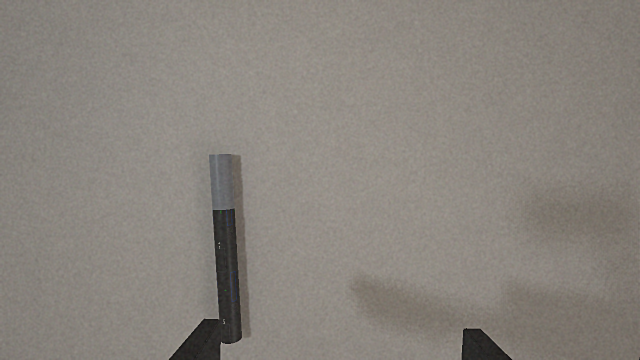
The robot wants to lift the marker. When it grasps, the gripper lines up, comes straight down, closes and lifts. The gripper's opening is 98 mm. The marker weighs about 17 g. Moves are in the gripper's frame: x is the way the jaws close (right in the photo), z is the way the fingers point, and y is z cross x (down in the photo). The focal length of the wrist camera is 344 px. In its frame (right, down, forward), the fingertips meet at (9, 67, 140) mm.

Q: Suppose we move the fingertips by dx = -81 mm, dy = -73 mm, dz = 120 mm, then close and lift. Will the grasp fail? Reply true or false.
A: false
